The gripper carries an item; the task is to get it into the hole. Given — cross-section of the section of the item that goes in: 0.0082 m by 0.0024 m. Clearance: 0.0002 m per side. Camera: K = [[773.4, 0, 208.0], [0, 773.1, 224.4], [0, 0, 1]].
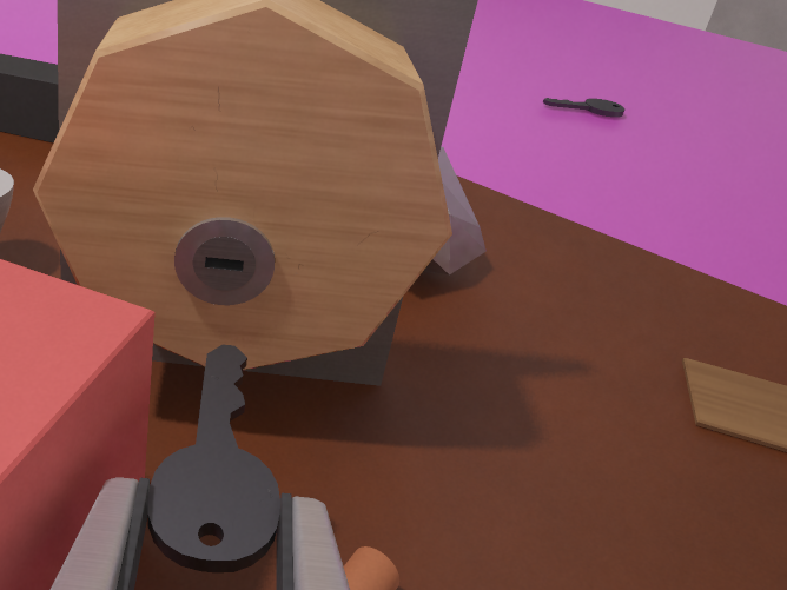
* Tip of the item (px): (228,349)
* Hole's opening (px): (224,264)
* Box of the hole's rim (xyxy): [204, 256, 244, 271]
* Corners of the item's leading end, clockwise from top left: (222,344), (235,345), (234,354), (221,352)
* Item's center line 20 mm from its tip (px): (220,429)
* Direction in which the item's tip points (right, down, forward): [0.09, -0.58, 0.81]
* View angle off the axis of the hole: 32°
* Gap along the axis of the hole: 24.6 mm
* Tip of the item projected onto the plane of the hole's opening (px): (233,281)
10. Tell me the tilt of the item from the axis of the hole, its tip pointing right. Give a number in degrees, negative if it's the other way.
1
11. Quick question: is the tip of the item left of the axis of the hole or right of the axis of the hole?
Right
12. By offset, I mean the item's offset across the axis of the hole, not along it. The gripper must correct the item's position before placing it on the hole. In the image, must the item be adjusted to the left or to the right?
To the left
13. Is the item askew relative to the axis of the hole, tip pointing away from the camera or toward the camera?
Toward
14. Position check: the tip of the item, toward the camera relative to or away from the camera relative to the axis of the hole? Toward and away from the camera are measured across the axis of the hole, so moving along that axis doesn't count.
Away
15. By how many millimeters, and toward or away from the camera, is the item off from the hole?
4.5 mm away from the camera.
